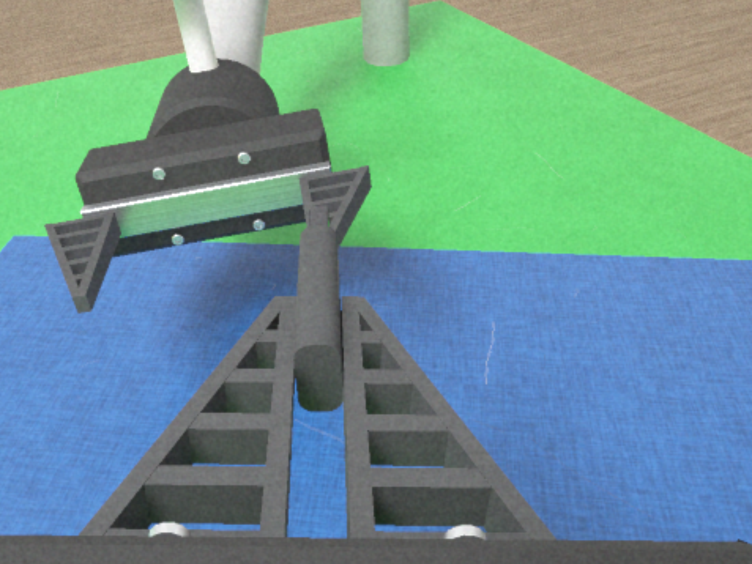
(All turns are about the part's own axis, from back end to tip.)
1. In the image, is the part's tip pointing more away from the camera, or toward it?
Away

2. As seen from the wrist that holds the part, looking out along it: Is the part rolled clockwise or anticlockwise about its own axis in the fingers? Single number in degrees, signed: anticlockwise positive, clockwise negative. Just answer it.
+4
